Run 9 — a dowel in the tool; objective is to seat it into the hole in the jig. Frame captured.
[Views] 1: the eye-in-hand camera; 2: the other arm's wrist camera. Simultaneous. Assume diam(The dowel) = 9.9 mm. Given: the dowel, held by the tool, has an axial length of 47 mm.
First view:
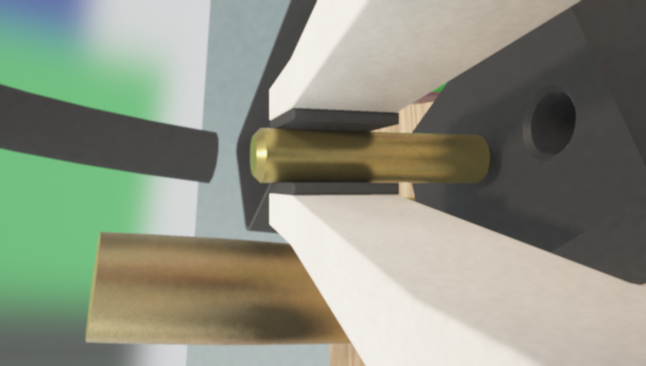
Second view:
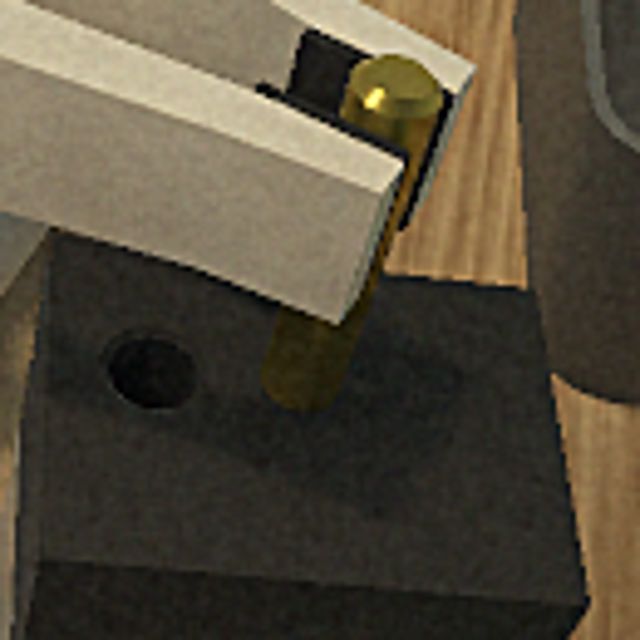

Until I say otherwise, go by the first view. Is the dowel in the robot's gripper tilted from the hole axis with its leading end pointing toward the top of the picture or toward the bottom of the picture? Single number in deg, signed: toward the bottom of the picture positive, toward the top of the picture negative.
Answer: -2
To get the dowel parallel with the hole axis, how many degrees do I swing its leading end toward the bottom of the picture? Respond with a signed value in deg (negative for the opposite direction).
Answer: 2
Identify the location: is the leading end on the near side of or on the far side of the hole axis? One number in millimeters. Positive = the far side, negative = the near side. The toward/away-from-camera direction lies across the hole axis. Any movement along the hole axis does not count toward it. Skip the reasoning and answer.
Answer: 15.8
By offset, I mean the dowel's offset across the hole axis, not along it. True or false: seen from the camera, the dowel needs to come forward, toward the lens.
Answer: True
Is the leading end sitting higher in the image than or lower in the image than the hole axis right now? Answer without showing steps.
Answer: lower
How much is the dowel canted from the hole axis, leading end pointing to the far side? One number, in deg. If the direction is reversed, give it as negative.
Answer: 2
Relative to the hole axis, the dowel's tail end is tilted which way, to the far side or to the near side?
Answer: near side
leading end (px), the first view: (480, 159)
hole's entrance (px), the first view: (547, 123)
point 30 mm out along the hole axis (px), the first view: (391, 109)
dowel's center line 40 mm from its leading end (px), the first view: (293, 155)
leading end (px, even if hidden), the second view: (297, 388)
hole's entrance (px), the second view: (155, 367)
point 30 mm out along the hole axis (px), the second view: (199, 192)
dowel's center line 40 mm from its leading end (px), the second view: (382, 133)
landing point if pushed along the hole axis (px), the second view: (292, 400)
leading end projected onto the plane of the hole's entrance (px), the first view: (490, 159)
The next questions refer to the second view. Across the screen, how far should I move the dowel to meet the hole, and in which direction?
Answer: 17.5 mm to the left
